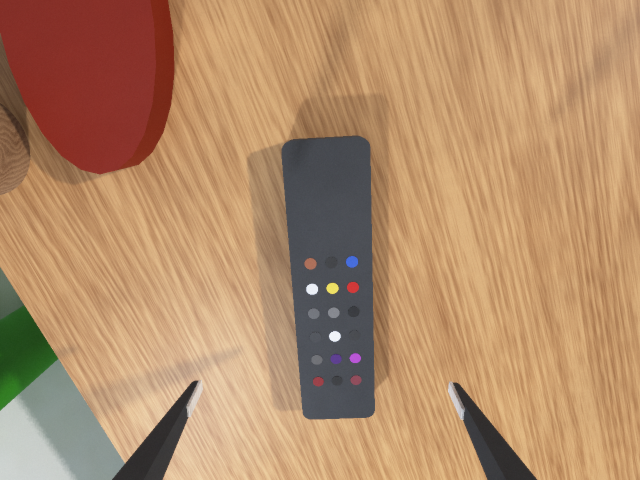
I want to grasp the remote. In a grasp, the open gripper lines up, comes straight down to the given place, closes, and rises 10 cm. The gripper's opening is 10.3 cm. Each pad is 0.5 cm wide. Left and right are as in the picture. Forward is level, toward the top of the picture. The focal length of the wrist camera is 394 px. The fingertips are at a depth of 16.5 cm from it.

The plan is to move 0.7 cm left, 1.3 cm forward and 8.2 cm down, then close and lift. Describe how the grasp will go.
It's held firmly, and lifts cleanly.

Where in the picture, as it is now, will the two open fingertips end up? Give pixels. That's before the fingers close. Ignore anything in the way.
[229, 280] and [398, 280]

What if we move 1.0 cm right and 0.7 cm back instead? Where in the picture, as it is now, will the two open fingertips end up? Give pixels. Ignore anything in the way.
[227, 399] and [470, 401]

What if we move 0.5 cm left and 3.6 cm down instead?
[213, 338] and [416, 339]

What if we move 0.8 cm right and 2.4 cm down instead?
[233, 352] and [449, 353]

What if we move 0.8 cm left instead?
[182, 385] and [427, 386]
